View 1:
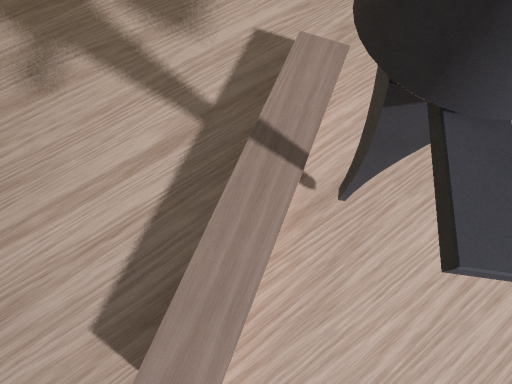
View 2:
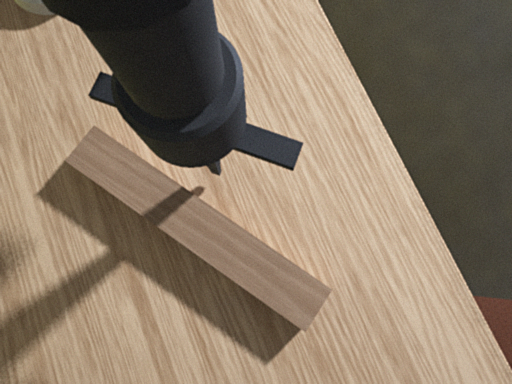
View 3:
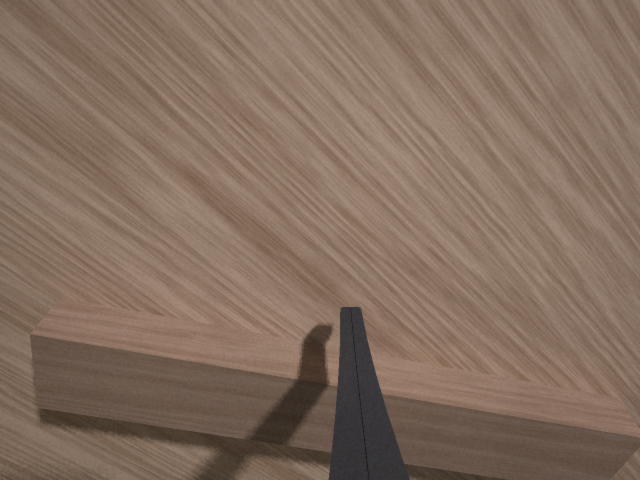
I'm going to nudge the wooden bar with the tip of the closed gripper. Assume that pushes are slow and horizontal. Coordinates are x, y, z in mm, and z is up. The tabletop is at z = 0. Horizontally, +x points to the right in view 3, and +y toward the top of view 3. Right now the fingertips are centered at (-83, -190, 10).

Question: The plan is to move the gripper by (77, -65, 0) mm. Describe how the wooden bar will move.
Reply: It slides, and turns clockwise by about 10° (seen from above).
